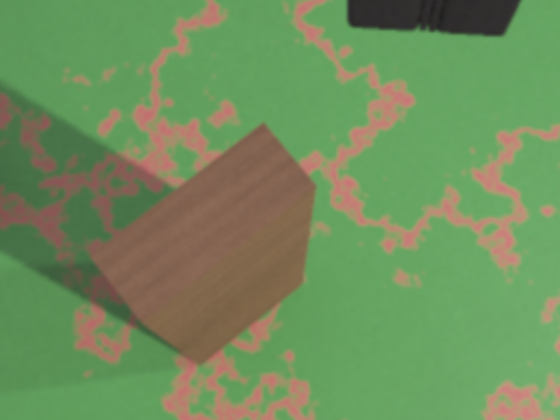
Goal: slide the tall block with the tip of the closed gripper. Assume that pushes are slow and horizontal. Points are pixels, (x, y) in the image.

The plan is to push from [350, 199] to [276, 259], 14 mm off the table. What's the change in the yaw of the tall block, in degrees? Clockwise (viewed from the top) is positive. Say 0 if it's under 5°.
0

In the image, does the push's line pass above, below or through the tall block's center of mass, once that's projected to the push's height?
Through it

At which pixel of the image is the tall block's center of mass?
[224, 273]

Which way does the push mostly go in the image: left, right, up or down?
left
